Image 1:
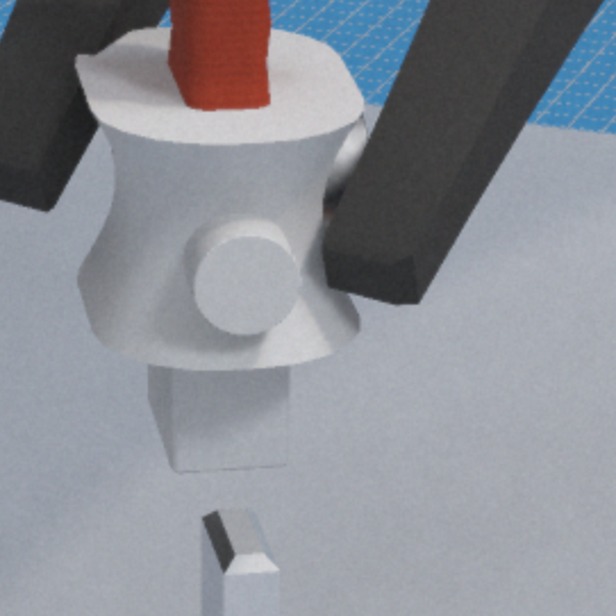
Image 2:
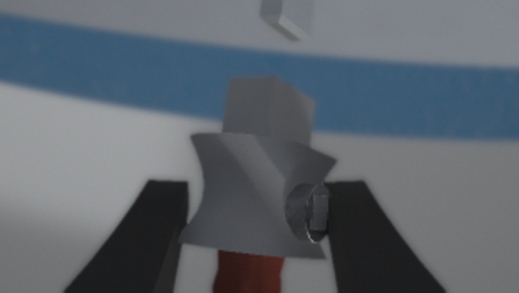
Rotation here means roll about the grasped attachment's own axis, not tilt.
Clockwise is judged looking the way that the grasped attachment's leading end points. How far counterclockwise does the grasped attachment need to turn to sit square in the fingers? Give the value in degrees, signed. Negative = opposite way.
-30.3
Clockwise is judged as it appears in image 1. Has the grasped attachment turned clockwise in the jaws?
no
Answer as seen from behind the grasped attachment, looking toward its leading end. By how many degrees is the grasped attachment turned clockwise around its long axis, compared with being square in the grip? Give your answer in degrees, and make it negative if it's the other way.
-30.3
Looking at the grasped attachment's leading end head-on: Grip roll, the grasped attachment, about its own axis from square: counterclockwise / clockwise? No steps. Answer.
clockwise
